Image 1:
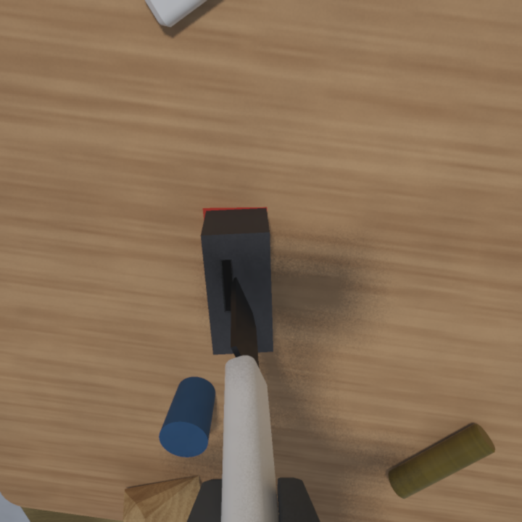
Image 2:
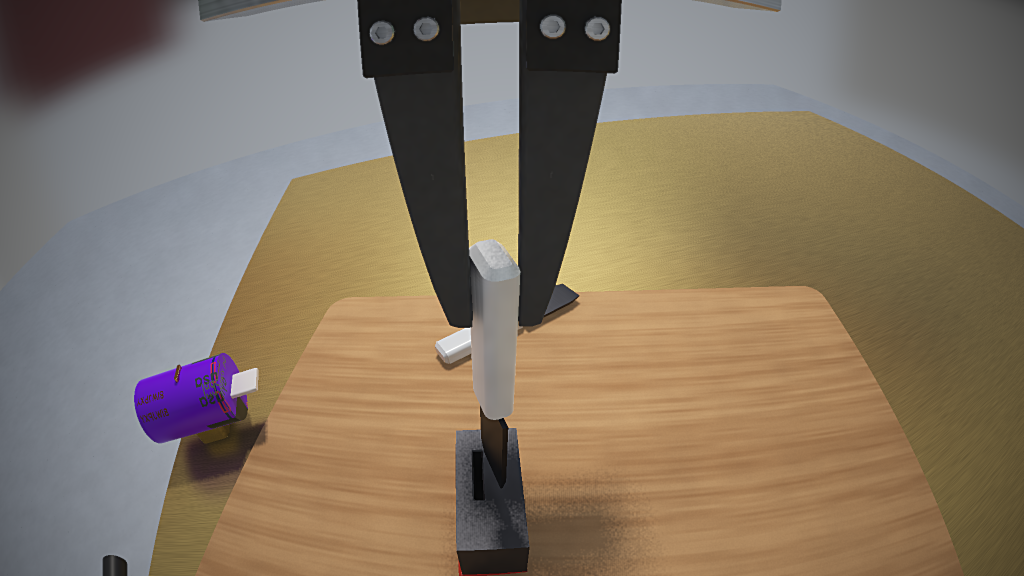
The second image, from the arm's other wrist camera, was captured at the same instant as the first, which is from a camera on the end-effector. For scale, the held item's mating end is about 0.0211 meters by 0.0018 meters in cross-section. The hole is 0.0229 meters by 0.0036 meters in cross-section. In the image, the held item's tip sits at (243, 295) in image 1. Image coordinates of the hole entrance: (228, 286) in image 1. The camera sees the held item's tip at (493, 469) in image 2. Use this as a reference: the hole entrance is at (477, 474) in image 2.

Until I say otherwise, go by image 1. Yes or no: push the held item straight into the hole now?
No. Tilt the held item's tail end 2° nearer to the camera, pivoting on its tip. Twist it 18° clockwise, as seen from its tail end. Move the held item 6 mm to the left and 1 mm nearer to the camera. Then push it straight in.

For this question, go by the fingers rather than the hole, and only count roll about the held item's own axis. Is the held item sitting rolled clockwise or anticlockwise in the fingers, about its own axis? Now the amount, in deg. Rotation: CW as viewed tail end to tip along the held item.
Anticlockwise, 20°
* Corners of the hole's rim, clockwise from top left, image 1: (221, 261), (230, 260), (234, 311), (225, 311)
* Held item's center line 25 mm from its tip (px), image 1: (245, 336)
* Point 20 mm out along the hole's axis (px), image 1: (226, 315)
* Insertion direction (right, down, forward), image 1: [-0.03, -0.44, 0.90]
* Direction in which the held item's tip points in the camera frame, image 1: [-0.05, -0.48, 0.88]
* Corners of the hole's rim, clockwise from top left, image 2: (472, 450), (481, 450), (483, 499), (474, 499)
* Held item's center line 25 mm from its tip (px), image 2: (493, 433)
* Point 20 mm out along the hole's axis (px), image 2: (475, 445)
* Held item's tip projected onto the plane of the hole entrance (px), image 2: (493, 476)
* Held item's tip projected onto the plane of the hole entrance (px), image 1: (243, 289)

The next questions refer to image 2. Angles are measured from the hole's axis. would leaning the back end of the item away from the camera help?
yes

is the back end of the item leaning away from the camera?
no
